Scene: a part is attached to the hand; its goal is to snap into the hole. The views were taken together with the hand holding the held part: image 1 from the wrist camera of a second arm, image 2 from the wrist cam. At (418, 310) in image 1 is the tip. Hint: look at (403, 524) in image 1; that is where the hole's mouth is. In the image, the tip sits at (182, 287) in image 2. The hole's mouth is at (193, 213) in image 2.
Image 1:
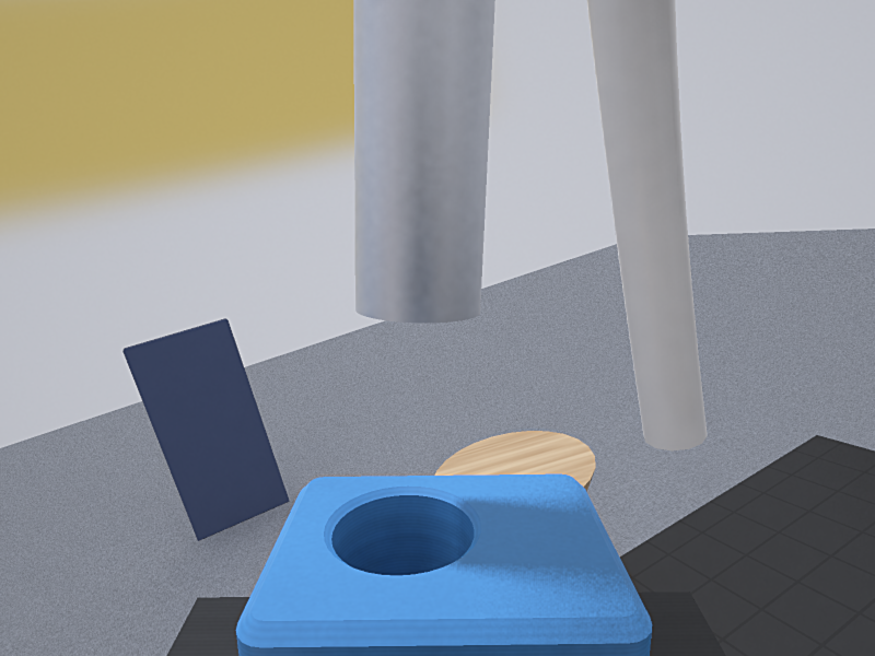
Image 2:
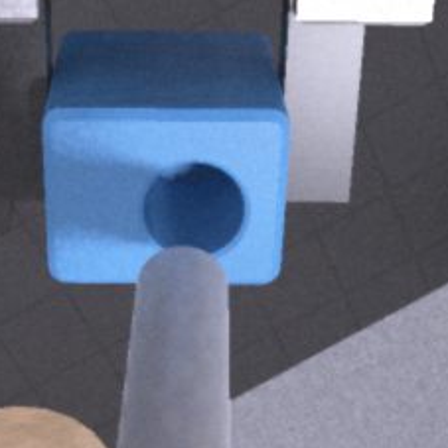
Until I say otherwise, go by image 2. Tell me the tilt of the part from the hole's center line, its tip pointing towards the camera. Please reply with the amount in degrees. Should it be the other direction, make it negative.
0

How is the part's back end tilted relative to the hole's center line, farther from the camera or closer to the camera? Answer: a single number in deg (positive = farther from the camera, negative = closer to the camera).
0

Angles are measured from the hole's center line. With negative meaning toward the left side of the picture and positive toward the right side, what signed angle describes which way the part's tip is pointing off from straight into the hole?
+2°

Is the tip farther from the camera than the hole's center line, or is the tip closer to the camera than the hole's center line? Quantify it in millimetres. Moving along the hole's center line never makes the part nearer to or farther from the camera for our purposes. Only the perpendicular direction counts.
Farther, 0.1 mm
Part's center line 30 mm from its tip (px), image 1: (423, 39)
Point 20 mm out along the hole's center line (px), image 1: (398, 382)
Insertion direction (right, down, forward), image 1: [0.01, 0.97, 0.24]
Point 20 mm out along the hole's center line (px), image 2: (196, 261)
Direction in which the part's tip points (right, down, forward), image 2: [0.05, -0.57, 0.82]
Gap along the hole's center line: 29.2 mm
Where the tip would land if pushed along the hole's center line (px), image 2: (179, 214)
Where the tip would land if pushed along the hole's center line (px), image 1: (422, 523)

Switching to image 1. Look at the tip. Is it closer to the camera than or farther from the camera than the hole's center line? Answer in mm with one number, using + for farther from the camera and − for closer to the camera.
+0.1
